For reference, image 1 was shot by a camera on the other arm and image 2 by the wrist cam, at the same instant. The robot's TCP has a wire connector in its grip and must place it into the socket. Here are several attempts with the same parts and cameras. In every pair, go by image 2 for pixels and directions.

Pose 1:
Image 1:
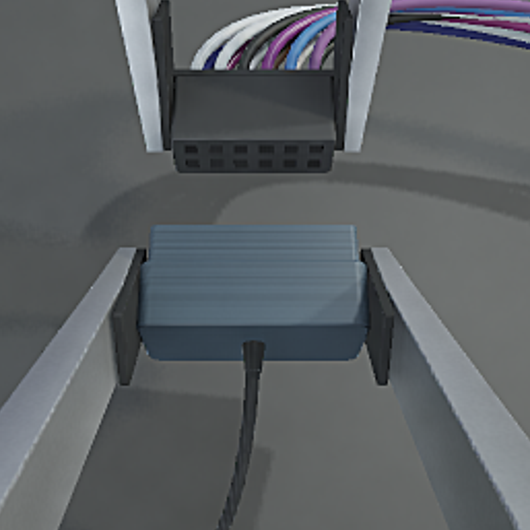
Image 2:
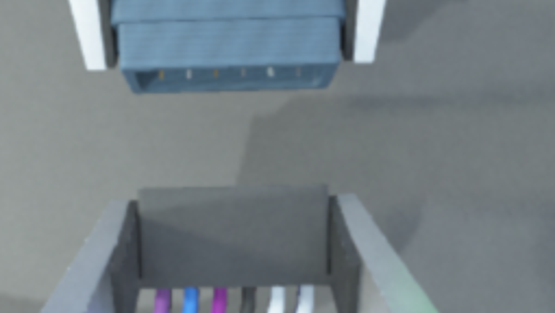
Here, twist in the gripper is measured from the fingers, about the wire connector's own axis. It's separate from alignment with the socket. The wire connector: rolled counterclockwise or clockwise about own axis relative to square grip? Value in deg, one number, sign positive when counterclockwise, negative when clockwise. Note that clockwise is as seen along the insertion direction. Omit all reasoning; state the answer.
0.0
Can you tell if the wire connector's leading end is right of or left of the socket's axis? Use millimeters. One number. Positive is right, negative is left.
0.0
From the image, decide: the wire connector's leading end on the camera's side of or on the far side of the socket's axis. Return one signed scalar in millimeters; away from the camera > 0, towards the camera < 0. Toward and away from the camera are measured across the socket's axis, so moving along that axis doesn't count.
0.0
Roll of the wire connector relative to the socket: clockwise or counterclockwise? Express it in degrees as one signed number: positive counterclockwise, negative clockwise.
0.0
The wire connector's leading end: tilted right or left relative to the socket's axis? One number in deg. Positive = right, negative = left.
0.0
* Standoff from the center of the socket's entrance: 24.1 mm

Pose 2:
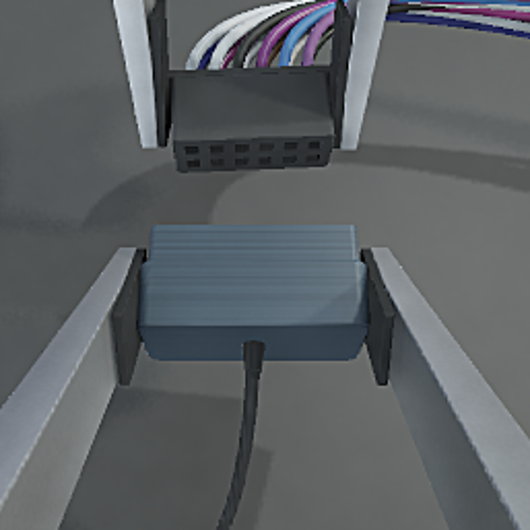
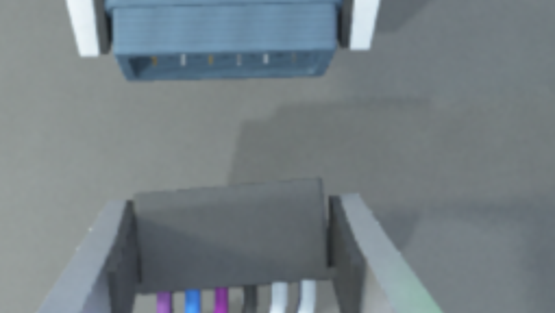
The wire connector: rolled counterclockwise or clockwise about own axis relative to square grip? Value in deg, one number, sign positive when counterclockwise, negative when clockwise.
0.0
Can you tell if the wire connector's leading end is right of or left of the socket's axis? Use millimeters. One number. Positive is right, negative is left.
-0.1
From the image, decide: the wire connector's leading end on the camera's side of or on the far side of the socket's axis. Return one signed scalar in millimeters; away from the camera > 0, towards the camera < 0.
+2.2
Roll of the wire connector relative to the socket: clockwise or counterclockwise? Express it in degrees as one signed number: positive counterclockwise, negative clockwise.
+0.9
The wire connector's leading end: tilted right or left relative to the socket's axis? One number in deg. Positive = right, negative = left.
-3.5
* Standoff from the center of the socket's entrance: 26.3 mm
